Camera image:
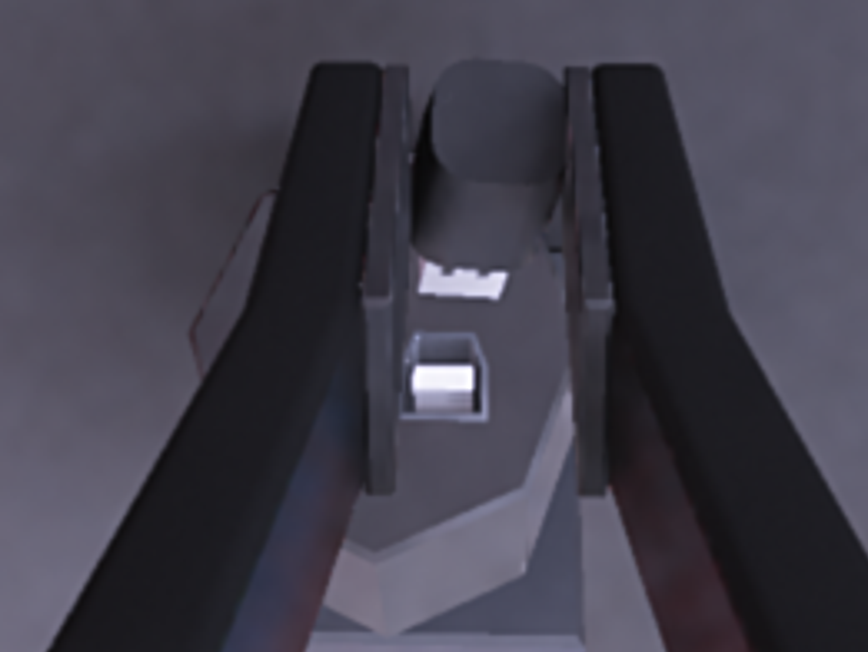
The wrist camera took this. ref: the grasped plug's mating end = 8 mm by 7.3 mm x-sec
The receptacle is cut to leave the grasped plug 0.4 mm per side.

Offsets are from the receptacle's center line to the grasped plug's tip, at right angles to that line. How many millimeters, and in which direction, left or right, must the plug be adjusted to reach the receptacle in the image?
2.1 mm, left
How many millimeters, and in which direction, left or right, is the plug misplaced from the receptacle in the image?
2.1 mm, right
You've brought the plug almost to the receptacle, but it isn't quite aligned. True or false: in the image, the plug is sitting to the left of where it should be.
False
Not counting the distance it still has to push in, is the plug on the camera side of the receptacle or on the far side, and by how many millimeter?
On the far side, 2.1 mm.
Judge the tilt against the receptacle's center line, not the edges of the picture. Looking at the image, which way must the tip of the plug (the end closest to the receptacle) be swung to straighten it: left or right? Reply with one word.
right
